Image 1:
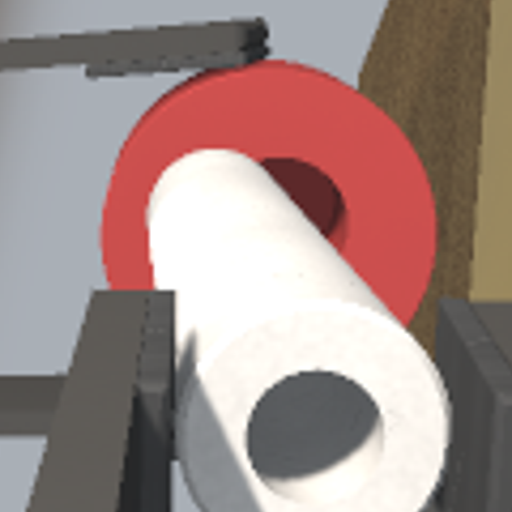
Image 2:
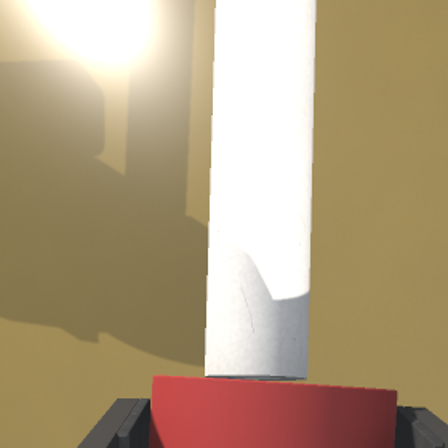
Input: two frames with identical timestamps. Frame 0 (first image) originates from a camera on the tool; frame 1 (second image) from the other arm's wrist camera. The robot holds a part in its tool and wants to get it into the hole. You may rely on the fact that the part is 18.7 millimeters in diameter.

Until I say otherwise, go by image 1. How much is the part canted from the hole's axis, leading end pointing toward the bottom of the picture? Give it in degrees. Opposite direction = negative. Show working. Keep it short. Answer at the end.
Leading end at (215, 216)
50 mm back along its center line: (244, 280)
If it were straight, that would be at (227, 298)
The difference has a component of 17.4 px toward the top of the picture
At about 9.23 px/mm, that's 17.4 / 9.23 = 1.9 mm
Its tail end leans asin(1.9 / 50) = 2° that way, so its leading end points toward the bottom of the picture
Answer: 2

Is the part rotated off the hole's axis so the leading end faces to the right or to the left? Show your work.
Leading end at (215, 216)
50 mm back along its center line: (244, 280)
If it were straight, that would be at (227, 298)
The difference has a component of 16.1 px to the right
At about 9.46 px/mm, that's 16.1 / 9.46 = 1.7 mm
Its tail end leans asin(1.7 / 50) = 2° that way, so its leading end points to the left
Answer: left

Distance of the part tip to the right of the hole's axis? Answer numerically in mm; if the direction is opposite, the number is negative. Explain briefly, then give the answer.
Leading end at (215, 216), hole at (279, 225)
Gap along the axis ≈ 0.6 mm
Pushed straight in, it lands at (215, 215)
Its miss has a component of 64.6 px to the left
Scale that way ≈ 7.24 px/mm
Offset = 64.6 / 7.24 = 8.9 mm
Answer: -8.9

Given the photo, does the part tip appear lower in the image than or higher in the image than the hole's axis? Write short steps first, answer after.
Leading end at (215, 216), hole at (279, 225)
Gap along the axis ≈ 0.6 mm
Pushed straight in, it lands at (215, 215)
Its miss has a component of 9.0 px toward the top of the picture
Scale that way ≈ 7.12 px/mm
Offset = 9.0 / 7.12 = 1.3 mm
Answer: higher

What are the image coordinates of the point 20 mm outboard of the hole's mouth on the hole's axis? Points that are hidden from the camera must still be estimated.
(290, 253)

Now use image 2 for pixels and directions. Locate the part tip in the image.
(255, 377)

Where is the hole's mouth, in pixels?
(264, 382)

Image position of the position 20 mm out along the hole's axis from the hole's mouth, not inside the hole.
(270, 281)

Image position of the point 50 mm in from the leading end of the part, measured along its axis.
(262, 109)

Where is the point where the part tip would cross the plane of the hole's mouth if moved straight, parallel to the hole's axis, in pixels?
(255, 381)

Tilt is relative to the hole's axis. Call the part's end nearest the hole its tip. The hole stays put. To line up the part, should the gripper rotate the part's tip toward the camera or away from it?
Rotate the tip 2° away from the camera.
